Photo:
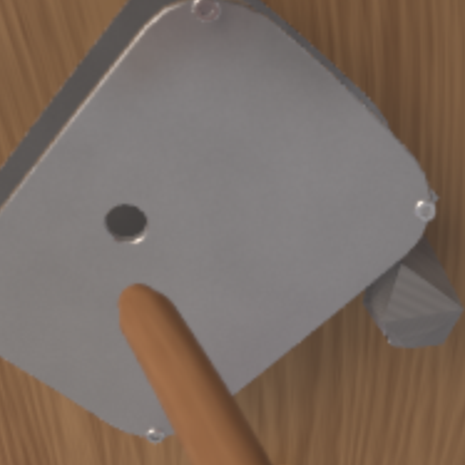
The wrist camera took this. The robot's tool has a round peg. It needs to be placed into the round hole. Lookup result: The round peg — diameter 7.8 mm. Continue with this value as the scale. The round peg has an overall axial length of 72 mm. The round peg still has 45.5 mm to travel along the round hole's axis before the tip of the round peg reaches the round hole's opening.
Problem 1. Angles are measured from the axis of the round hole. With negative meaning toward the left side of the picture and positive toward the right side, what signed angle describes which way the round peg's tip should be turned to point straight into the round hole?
+16.7°
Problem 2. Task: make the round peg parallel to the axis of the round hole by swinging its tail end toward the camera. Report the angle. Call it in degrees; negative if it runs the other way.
-2.9
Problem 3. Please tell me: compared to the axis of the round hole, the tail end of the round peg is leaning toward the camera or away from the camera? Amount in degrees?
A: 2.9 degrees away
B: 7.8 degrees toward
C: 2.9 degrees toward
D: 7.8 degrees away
C
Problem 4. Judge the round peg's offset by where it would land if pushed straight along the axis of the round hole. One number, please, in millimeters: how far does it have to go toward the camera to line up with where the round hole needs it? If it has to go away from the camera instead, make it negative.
-13.6 mm
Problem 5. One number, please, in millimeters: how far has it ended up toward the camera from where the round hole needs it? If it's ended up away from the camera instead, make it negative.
+13.6 mm
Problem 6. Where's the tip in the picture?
(136, 300)
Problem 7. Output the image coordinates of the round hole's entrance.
(126, 224)
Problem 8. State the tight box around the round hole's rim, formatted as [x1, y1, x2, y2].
[105, 205, 147, 242]
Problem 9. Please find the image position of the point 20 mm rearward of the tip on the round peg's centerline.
(189, 388)
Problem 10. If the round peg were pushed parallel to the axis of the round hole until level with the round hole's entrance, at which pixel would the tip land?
(125, 159)
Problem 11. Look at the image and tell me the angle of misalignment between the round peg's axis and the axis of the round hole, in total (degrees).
17.0
